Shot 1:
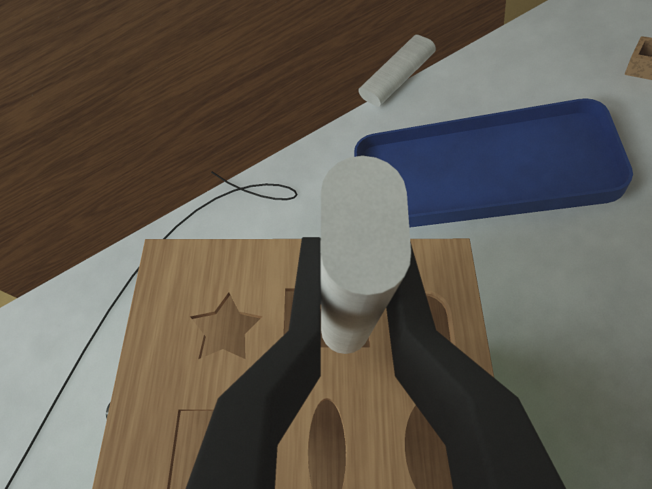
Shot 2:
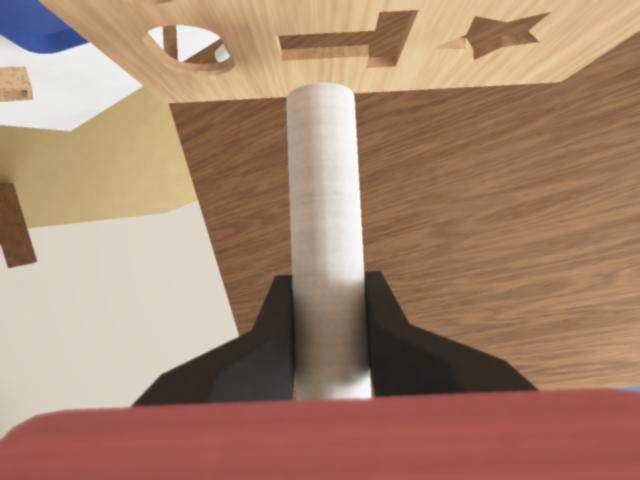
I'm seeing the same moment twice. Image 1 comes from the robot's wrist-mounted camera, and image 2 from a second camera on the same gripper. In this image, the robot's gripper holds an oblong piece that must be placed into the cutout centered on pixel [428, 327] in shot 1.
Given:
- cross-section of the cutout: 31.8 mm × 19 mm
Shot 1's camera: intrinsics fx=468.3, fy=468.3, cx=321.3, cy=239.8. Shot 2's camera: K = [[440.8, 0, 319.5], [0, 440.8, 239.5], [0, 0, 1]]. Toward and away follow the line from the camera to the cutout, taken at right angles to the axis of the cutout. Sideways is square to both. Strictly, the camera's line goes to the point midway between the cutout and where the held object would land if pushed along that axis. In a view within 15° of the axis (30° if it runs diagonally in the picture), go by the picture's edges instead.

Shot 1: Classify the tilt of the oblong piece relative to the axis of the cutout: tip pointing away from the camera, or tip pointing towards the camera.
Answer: Away
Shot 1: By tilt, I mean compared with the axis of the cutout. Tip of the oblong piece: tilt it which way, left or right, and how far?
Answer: 3° to the right
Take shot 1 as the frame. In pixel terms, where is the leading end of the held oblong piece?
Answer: (344, 312)
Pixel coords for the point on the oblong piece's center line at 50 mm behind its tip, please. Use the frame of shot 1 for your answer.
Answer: (352, 275)
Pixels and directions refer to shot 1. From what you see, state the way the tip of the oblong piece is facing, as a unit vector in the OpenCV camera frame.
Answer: [0.00, 0.35, 0.94]
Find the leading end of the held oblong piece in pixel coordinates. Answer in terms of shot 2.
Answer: (320, 109)
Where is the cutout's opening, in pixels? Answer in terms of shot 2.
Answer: (192, 54)
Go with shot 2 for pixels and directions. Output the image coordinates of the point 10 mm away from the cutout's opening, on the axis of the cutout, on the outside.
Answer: (194, 89)
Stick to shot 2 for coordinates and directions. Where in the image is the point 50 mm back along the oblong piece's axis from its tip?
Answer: (328, 288)
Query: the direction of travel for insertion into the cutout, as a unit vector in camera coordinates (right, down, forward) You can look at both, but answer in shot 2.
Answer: [-0.05, -1.00, -0.01]
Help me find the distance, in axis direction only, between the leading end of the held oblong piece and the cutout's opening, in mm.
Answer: 17.5 mm
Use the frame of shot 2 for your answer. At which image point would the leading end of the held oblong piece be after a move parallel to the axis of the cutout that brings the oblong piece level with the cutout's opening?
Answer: (317, 47)
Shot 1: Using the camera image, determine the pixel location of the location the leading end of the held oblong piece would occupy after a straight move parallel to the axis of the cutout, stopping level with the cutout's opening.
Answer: (343, 327)
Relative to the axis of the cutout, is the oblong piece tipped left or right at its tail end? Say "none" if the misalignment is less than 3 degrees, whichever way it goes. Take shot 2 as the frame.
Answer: none
